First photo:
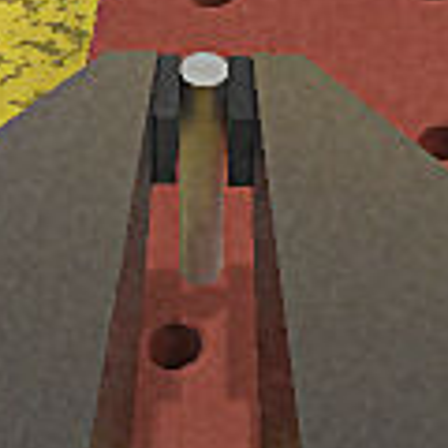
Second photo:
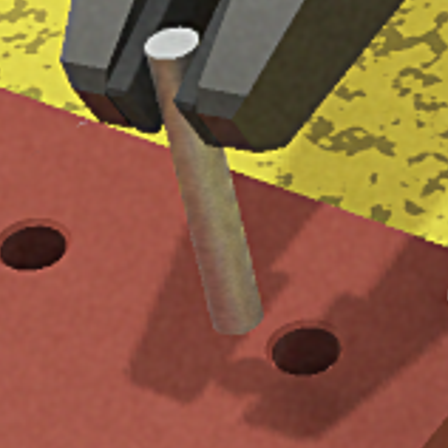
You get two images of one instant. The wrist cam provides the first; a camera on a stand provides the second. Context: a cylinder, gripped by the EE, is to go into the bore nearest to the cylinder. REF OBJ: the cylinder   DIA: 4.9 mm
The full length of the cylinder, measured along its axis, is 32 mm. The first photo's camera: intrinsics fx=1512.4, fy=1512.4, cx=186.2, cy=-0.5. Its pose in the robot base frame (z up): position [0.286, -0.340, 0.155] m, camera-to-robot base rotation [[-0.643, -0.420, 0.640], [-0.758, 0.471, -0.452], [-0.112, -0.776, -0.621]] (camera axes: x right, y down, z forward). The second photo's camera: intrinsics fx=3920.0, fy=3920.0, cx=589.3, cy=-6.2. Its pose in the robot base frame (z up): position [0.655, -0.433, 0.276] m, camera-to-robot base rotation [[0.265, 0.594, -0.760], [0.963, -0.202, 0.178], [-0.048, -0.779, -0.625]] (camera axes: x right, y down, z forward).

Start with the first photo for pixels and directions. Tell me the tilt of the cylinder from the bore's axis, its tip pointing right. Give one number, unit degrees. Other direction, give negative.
-7
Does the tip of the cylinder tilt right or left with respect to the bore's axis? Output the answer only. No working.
Left
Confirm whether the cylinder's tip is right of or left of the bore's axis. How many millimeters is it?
4.5 mm right
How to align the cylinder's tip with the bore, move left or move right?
Left
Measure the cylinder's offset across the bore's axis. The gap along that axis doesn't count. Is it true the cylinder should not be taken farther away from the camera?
Yes
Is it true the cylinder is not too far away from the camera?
No
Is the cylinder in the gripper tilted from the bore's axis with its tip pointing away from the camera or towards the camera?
Away
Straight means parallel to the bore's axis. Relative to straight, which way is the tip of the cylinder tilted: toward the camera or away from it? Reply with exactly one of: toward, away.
away
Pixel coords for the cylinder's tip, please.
(199, 268)
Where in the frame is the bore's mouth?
(172, 342)
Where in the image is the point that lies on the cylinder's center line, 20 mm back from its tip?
(202, 148)
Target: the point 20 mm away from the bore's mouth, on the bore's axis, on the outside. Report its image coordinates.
(150, 224)
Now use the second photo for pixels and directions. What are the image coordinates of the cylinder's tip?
(238, 318)
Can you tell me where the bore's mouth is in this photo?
(305, 347)
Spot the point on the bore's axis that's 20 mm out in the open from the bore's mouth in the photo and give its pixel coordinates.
(285, 190)
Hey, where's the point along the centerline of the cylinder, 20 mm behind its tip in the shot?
(197, 147)
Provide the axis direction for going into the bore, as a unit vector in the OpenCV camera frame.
[0.05, 0.78, 0.63]
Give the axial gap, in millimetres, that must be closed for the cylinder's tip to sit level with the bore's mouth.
6.7 mm
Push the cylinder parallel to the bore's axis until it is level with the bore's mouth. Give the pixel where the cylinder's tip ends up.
(245, 370)
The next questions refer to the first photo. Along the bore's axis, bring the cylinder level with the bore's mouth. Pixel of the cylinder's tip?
(205, 306)
